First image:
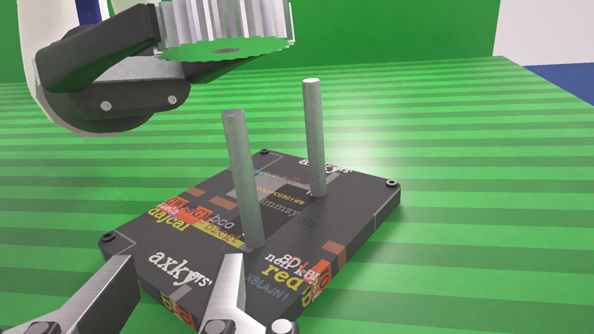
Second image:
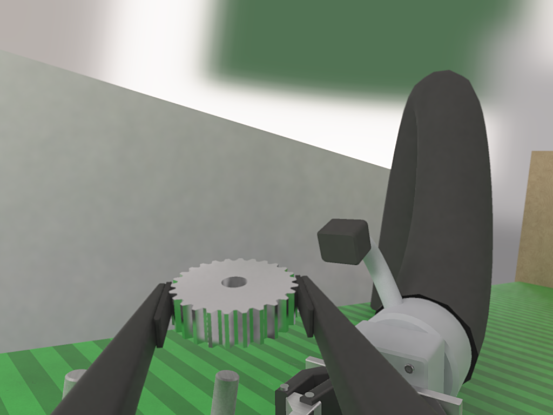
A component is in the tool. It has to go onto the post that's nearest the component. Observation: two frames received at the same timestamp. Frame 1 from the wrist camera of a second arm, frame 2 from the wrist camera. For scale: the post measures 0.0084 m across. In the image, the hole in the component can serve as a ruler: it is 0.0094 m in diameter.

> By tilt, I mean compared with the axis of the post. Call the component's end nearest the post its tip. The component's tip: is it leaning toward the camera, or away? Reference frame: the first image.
toward
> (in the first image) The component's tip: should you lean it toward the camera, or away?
away
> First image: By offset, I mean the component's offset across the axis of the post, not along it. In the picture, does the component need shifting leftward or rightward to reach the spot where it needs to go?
It needs shifting leftward.
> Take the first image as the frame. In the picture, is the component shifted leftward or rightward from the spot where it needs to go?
It's shifted rightward.
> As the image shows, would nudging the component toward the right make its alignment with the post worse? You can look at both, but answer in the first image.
Yes
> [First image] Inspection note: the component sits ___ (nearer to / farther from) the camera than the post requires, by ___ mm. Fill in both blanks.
Nearer to, 2.8 mm
